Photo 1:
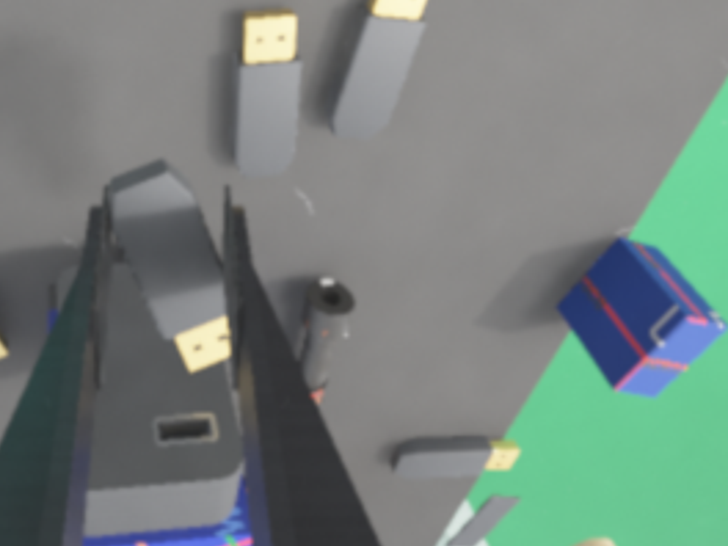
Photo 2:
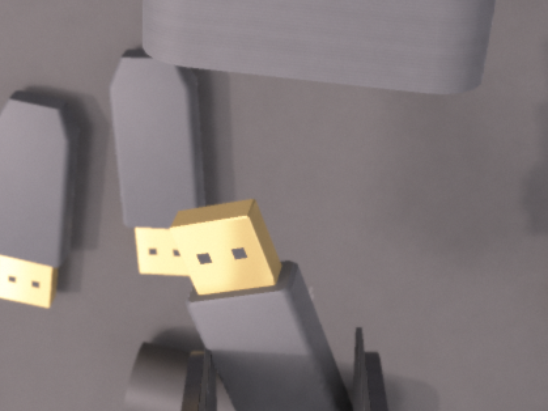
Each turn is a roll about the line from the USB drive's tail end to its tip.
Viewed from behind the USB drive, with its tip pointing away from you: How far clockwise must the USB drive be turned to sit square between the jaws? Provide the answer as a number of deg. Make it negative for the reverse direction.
+12

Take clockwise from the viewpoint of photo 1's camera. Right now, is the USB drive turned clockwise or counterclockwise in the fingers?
Counterclockwise

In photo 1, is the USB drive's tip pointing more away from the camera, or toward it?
Away
